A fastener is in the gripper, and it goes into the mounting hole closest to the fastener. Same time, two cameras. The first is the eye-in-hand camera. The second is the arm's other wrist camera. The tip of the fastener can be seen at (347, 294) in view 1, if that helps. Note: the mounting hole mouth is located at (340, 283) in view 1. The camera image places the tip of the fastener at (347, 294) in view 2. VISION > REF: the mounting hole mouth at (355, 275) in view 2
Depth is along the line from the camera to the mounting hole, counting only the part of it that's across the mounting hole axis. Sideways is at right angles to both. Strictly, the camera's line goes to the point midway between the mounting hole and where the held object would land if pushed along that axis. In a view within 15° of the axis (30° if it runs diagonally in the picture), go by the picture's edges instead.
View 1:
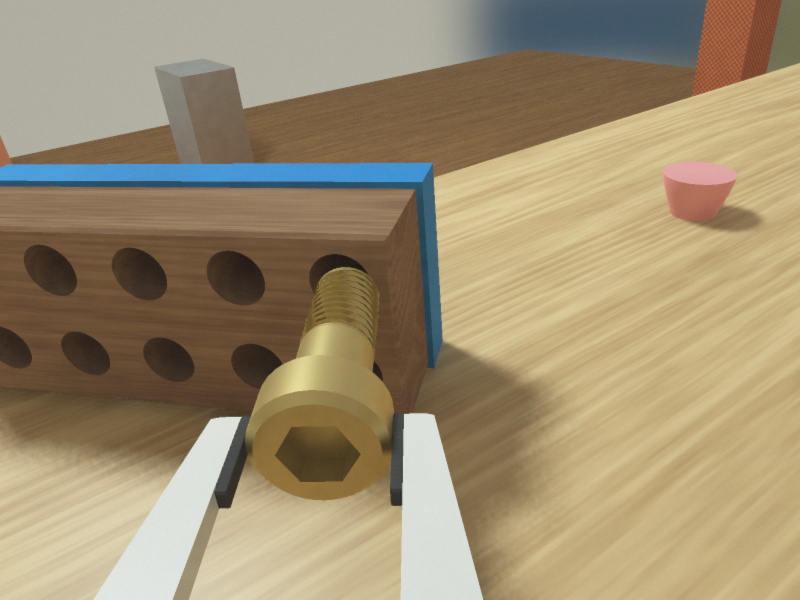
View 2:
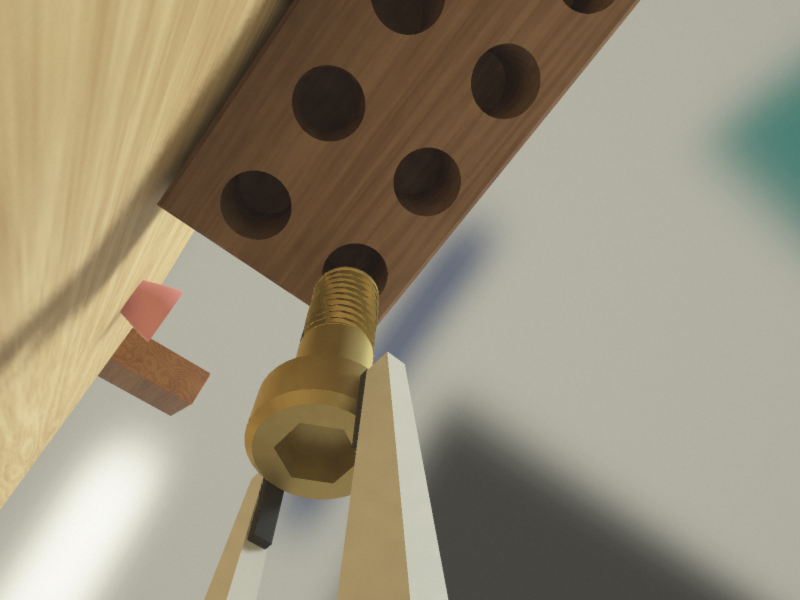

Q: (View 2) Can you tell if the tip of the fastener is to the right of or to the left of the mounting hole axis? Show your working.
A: Leading end at (347, 294), mounting hole at (355, 275)
Gap along the axis ≈ 6.9 mm
Pushed straight in, it lands at (346, 286)
Its miss has a component of 9.7 px left
Scale that way ≈ 3.21 px/mm
Offset = 9.7 / 3.21 = 3.0 mm
So: Left

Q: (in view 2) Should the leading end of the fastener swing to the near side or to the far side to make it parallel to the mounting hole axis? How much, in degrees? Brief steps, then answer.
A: If it were straight, the fastener would be seen about 20° from end-on
It's seen about 30° from end-on
Its back end leans 30 - 20 = 10° to the far side, so its leading end points to the near side
So: 10 degrees to the far side

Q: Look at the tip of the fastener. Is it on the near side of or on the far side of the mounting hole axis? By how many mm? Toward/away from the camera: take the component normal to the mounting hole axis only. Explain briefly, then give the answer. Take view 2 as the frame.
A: View 2: leading end at (347, 294), mounting hole at (355, 275)
View 1: leading end at (347, 294), mounting hole at (340, 283)
Let g be the gap along the axis, d the offset away from view 2's camera, and s the offset to the right in view 2
s ≈ -3.0 mm
In view 2 it looks 5.4 mm out along the axis: 0.31 g + 0.95 d + 0.02 s = 5.4
In view 1 it looks 1.7 mm out along the axis: 0.58 g - 0.8 d - 0.17 s = 1.7
Solving: g = 6.9 mm, d = 3.5 mm
So: 3.5 mm to the far side

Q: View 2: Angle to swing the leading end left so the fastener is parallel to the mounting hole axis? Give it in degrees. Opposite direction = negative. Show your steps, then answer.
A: Leading end at (347, 294)
50 mm back along its center line: (327, 400)
If it were straight, that would be at (353, 367)
The difference has a component of 30.1 px left
At about 4.39 px/mm, that's 30.1 / 4.39 = 6.9 mm
Its back end leans asin(6.9 / 50) = 8° that way, so its leading end points right
So: 8
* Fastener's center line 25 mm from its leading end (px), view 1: (338, 340)
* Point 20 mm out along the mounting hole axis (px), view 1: (318, 317)
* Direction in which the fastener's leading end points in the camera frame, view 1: [0.01, -0.51, 0.86]
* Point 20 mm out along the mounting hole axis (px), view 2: (357, 296)
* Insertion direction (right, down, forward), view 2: [-0.12, -0.35, 0.93]
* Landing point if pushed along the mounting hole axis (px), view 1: (354, 283)

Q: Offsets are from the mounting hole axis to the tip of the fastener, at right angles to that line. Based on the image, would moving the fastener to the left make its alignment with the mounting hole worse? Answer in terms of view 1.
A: No

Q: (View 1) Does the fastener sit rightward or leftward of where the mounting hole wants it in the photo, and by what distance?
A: Rightward, 3.8 mm
